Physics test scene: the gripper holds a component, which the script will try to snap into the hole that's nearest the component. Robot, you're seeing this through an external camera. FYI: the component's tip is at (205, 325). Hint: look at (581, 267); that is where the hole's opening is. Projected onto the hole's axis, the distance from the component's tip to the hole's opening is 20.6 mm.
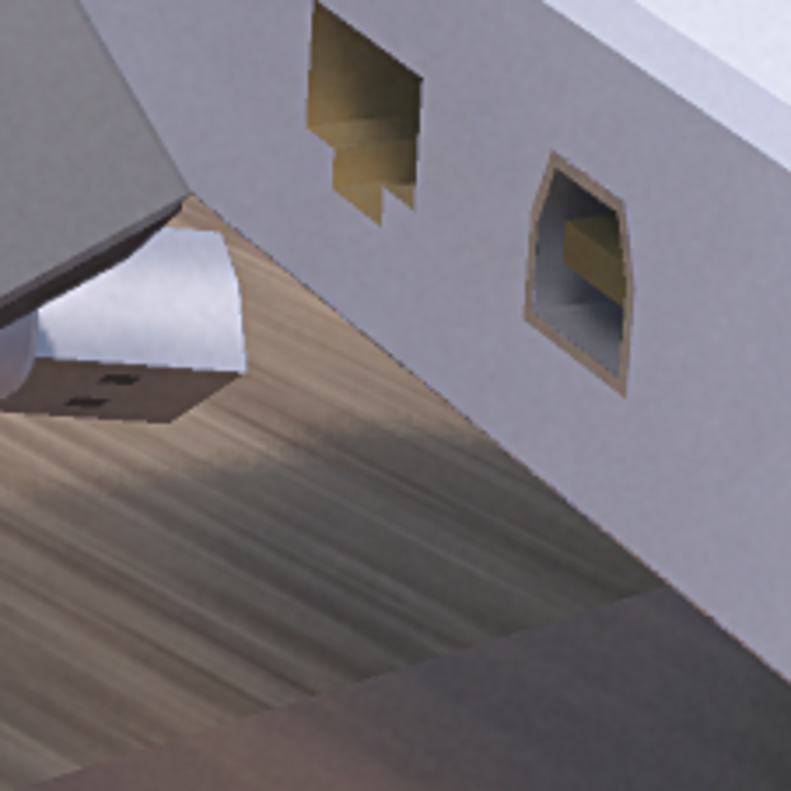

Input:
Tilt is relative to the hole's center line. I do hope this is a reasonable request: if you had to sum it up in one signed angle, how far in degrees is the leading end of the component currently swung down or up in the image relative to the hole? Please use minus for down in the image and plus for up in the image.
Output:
-11°

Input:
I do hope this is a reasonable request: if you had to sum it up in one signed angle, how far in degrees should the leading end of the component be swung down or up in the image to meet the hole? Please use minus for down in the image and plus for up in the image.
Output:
+11°

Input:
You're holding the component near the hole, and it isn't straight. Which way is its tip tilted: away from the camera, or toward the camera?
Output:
away

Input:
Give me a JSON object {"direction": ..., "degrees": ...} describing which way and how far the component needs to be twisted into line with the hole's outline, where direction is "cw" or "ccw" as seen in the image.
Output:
{"direction": "cw", "degrees": 40}

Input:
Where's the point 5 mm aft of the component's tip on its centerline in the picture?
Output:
(109, 317)

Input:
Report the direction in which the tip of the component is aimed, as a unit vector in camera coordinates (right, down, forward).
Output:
[0.91, 0.09, 0.41]

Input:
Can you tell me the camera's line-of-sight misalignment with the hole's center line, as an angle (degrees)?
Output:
62 degrees

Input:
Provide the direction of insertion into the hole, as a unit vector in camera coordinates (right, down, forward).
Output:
[0.92, -0.11, 0.38]

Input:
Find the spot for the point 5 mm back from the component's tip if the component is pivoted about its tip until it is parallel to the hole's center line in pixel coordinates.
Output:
(108, 338)

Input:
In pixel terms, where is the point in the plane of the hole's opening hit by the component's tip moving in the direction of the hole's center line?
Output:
(589, 270)
